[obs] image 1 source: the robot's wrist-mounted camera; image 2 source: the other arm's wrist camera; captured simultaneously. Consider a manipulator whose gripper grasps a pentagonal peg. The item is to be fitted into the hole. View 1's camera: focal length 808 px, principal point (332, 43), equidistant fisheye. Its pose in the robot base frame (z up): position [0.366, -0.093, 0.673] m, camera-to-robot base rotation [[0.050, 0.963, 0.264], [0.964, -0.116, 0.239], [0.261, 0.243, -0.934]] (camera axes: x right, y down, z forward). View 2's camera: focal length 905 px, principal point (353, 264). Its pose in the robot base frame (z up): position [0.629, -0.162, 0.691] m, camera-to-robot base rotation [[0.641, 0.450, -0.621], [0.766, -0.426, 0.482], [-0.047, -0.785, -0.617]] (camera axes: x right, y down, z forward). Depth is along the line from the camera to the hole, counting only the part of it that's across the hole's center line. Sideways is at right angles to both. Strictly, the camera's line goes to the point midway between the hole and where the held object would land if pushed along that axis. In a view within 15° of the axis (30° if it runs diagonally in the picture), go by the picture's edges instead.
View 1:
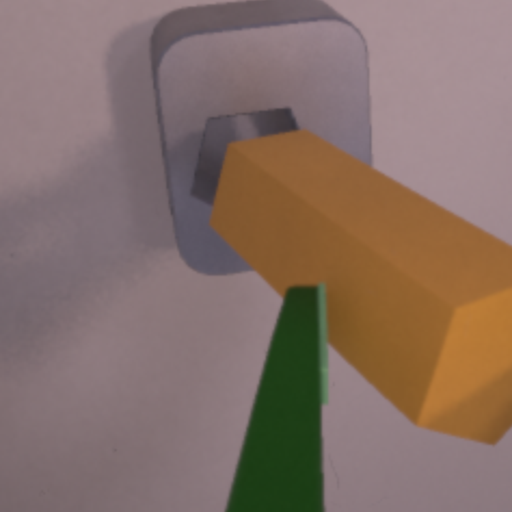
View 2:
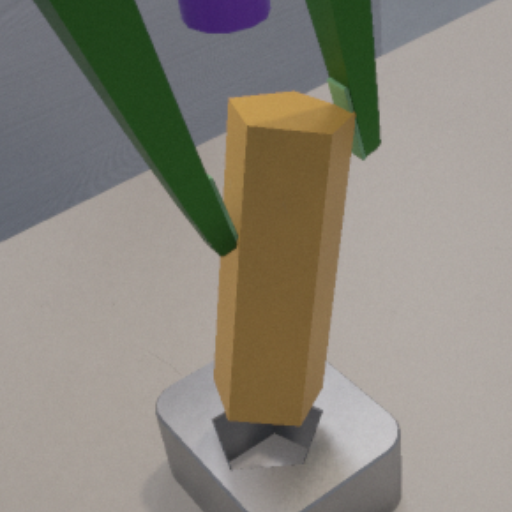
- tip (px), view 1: (270, 190)
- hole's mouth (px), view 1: (253, 166)
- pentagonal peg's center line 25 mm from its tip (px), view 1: (315, 225)
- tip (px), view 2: (267, 394)
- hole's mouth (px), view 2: (267, 428)
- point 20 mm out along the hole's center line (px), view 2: (260, 384)
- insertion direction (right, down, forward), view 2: [0.05, 0.79, 0.62]
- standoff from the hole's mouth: 0.0153 m
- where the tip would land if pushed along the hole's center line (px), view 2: (272, 427)
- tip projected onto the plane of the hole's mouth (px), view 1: (259, 167)

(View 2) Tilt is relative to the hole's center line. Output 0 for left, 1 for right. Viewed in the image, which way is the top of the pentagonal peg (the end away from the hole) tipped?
1

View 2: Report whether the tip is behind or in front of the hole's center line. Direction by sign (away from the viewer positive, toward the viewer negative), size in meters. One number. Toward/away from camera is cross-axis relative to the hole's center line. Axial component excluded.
0.0002

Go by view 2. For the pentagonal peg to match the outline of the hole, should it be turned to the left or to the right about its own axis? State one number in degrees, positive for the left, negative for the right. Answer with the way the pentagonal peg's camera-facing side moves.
-3

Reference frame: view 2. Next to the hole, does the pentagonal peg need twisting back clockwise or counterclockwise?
counterclockwise

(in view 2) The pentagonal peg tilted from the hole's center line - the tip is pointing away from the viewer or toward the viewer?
toward

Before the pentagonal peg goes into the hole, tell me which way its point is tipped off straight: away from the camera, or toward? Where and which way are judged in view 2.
Toward
